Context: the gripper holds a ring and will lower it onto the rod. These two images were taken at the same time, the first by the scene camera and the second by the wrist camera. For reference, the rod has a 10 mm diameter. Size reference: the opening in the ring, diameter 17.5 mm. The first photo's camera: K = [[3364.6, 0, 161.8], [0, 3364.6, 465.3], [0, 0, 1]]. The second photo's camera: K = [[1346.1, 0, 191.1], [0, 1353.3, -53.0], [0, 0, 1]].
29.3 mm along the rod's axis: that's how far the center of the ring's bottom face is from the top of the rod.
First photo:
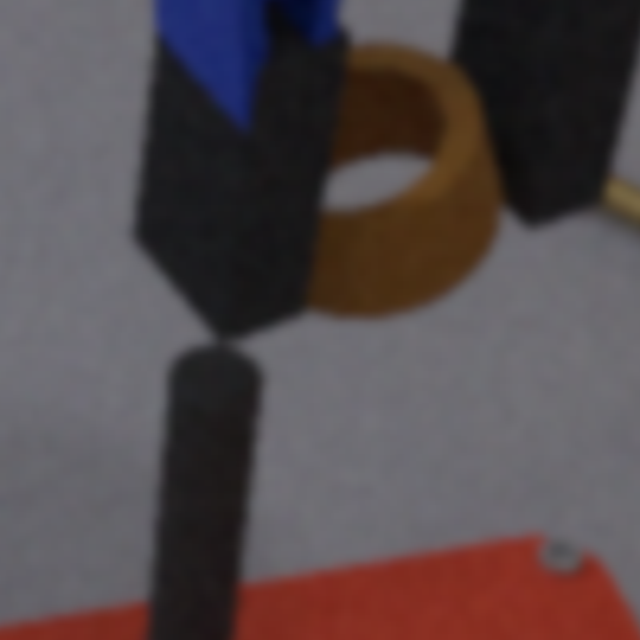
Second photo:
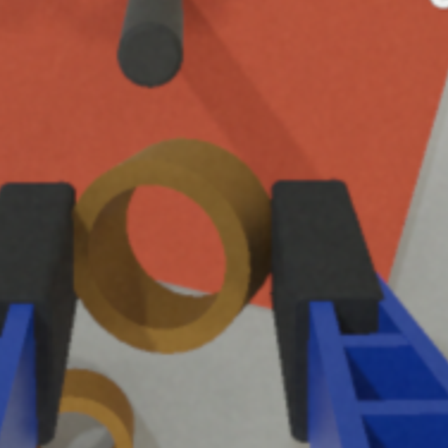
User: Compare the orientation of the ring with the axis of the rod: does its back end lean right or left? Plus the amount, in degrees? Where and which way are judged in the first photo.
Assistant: 17 degrees left
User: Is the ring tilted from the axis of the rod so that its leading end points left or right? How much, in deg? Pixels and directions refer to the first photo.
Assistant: 17 degrees right
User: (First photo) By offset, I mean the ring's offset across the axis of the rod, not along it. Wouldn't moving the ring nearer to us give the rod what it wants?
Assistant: No
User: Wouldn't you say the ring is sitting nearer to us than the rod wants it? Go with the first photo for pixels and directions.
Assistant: Yes
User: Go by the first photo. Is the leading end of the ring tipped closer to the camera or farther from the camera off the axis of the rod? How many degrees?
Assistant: 10 degrees farther
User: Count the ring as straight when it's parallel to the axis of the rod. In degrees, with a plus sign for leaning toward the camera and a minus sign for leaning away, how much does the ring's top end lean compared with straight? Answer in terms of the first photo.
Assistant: +10°
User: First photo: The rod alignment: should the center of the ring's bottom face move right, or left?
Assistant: Left
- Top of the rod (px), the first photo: [217, 369]
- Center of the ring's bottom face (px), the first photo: [380, 225]
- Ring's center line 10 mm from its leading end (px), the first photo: [359, 156]
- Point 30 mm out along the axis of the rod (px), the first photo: [239, 141]
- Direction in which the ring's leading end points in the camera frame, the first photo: [0.25, 0.59, 0.77]
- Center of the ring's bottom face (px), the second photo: [190, 228]
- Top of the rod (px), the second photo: [150, 56]
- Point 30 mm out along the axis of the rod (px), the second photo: [145, 106]
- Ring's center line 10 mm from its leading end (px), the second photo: [163, 251]
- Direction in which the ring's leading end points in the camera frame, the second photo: [0.33, -0.08, 0.94]
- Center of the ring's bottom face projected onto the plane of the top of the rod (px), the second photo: [188, 162]
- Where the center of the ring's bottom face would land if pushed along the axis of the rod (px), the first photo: [349, 448]
